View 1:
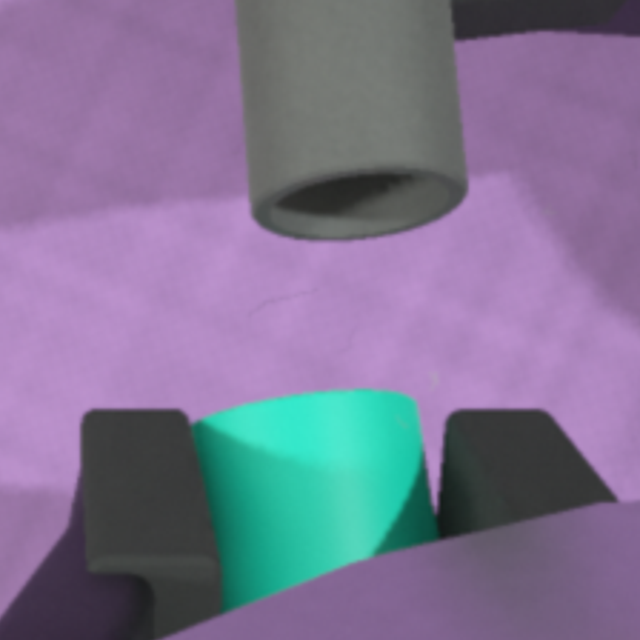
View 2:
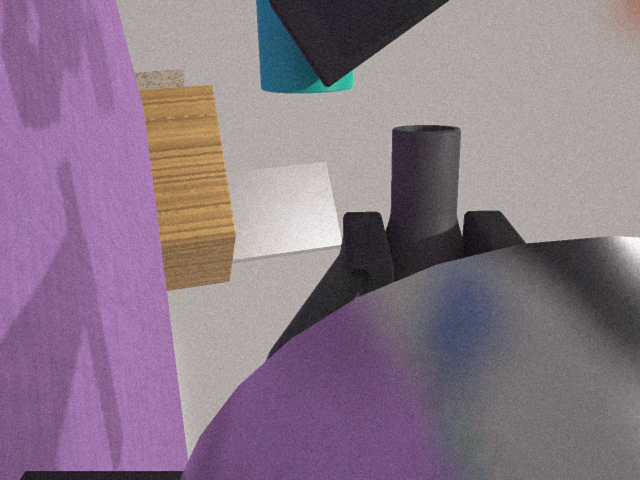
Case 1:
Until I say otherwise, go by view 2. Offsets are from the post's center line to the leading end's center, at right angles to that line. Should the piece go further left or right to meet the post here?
right
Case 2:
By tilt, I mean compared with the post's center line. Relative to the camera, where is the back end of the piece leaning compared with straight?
Toward the camera
